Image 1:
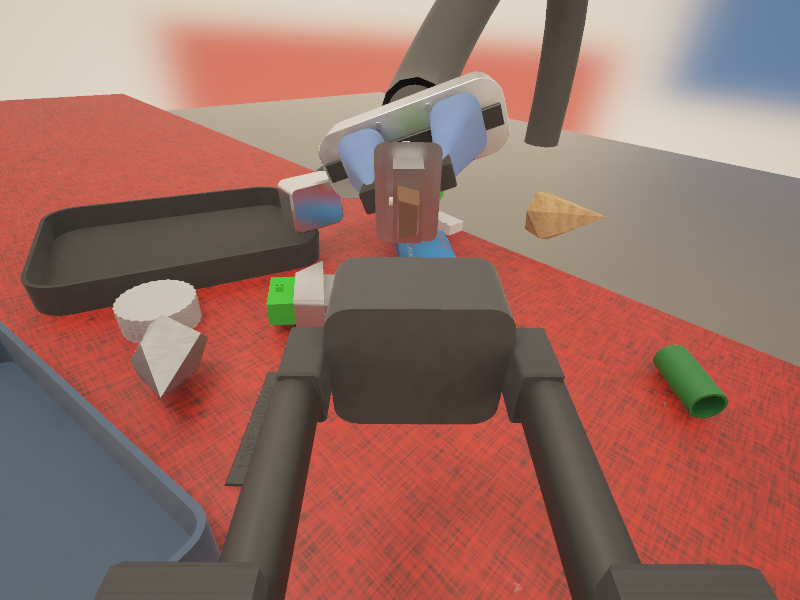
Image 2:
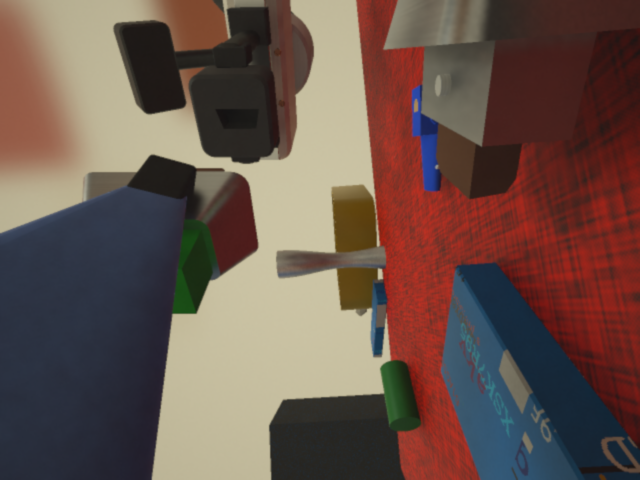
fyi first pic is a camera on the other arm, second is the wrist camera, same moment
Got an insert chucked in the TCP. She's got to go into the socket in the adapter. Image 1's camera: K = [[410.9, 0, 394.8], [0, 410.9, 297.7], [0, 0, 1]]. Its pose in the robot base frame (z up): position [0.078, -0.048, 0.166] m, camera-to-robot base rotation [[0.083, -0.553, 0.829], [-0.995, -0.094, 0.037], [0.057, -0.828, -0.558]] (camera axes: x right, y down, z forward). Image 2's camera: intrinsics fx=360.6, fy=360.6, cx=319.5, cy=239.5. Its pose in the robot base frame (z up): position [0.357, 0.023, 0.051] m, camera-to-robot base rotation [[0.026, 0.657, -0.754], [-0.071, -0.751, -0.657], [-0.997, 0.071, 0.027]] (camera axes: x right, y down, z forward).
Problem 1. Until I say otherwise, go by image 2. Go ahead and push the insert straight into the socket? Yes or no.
Yes. It's lined up and straight, so slide it straight in.

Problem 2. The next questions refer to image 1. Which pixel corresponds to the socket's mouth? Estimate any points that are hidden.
(413, 322)

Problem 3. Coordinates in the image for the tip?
(408, 220)

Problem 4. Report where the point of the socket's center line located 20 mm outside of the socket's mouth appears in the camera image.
(411, 283)

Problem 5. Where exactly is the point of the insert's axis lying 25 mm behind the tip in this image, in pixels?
(407, 196)

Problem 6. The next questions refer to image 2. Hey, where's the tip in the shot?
(200, 177)

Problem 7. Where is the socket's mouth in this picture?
(238, 119)

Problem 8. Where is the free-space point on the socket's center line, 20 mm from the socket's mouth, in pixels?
(229, 132)

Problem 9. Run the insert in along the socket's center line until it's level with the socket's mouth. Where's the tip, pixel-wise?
(239, 119)

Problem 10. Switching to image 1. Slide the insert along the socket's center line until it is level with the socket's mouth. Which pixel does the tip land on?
(412, 322)

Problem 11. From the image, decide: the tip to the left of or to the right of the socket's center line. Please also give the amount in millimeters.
0.0 mm
